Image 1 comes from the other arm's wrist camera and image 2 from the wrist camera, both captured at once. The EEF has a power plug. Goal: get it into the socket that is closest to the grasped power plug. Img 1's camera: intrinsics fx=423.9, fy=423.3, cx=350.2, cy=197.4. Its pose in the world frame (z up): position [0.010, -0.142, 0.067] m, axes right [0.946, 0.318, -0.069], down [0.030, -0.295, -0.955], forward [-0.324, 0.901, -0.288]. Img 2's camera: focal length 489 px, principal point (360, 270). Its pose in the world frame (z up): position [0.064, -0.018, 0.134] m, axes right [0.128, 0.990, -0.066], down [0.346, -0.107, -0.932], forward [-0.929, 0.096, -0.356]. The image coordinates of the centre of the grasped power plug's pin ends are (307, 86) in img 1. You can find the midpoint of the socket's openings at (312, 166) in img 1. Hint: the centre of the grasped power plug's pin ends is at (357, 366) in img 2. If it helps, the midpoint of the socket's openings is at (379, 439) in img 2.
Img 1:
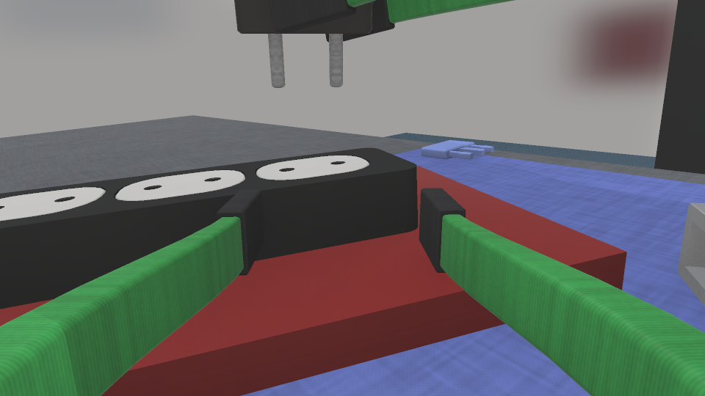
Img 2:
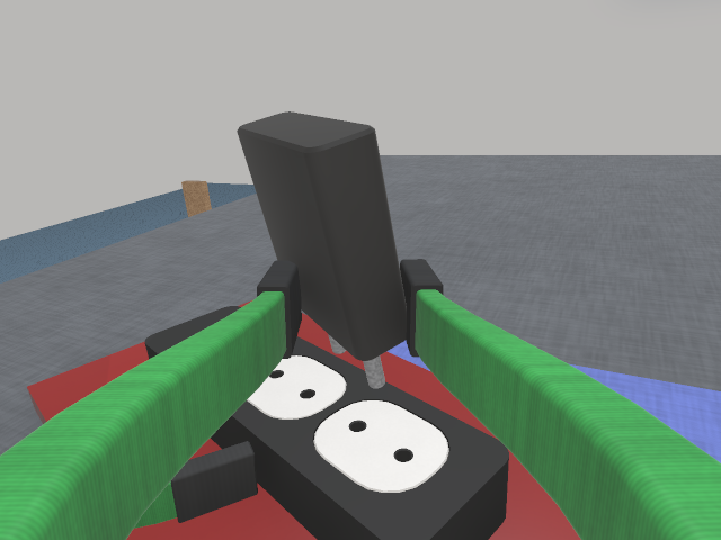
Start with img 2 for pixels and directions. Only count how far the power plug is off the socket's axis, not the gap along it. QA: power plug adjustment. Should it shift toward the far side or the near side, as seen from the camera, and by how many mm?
Far side, 4 mm

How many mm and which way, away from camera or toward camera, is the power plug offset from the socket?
4 mm toward the camera.

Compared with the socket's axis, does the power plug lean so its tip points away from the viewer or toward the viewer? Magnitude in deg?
away, 8 degrees

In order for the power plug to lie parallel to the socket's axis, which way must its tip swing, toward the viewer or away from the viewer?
toward

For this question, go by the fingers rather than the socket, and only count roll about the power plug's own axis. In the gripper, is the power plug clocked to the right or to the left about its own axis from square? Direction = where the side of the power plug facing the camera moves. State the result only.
right

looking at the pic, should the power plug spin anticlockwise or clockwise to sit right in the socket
anticlockwise

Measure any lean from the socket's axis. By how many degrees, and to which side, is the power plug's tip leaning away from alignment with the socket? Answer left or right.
7 degrees, right

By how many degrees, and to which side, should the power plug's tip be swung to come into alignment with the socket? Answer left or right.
7 degrees, left
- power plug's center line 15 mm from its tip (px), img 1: (305, 38)
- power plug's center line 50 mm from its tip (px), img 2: (314, 194)
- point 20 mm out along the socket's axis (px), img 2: (375, 382)
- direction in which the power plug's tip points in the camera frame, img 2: [0.19, 0.85, 0.48]
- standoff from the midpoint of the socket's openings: 28 mm
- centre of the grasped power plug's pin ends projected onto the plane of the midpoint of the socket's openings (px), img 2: (364, 449)
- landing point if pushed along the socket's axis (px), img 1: (315, 169)
